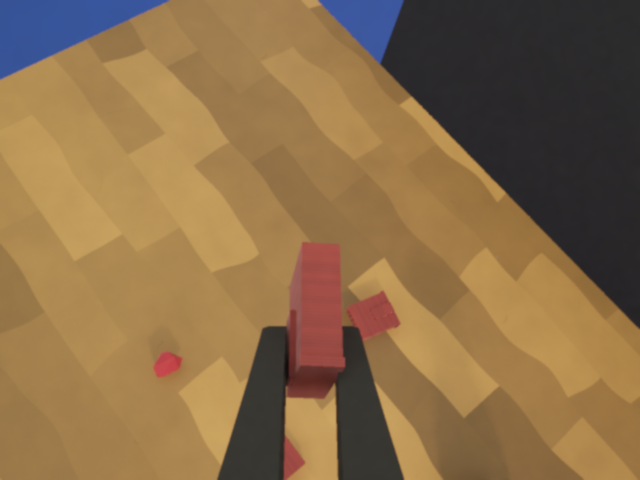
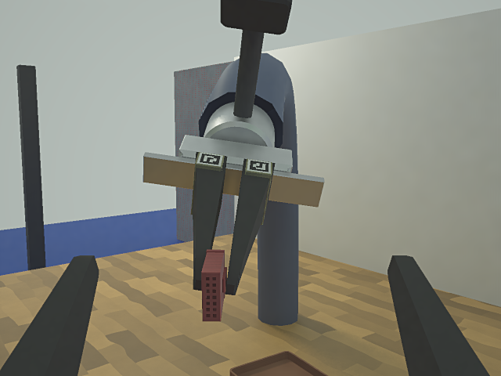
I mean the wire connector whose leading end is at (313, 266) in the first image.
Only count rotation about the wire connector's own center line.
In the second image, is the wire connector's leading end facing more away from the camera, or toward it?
Toward

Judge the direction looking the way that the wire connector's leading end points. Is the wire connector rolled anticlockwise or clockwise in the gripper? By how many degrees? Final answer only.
Clockwise, 8 degrees

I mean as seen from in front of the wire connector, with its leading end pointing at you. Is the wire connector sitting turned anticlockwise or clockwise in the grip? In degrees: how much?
Anticlockwise, 8 degrees
